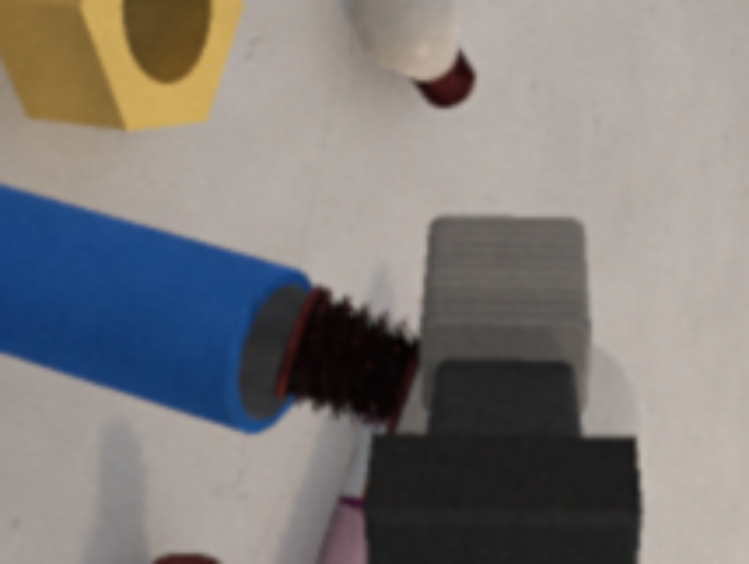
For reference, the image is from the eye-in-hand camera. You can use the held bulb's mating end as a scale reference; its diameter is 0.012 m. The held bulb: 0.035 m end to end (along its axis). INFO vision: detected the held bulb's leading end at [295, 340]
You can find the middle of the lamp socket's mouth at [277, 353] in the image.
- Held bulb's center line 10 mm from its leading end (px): [394, 378]
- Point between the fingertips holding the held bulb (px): [504, 391]
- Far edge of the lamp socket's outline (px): [307, 361]
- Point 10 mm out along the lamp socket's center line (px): [369, 381]
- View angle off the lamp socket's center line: 63°
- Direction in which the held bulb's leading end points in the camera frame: [-0.93, -0.35, -0.07]
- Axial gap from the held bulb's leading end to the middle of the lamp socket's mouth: 2.1 mm
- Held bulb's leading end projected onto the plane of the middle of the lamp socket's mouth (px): [275, 334]

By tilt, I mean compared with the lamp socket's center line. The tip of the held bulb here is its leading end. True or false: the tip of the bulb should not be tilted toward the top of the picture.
True

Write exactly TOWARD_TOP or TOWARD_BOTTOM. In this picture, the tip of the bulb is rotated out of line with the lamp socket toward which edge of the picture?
TOWARD_TOP

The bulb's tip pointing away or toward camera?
toward

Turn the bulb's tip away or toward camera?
away

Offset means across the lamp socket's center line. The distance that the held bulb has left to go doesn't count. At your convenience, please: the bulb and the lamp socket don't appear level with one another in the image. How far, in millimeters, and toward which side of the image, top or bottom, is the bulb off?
Toward the top, 1.6 mm

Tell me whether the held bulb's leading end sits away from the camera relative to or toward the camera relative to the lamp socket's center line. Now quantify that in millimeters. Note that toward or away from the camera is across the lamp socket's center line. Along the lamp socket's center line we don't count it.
Toward, 1.4 mm

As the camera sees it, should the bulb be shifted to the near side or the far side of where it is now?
the far side
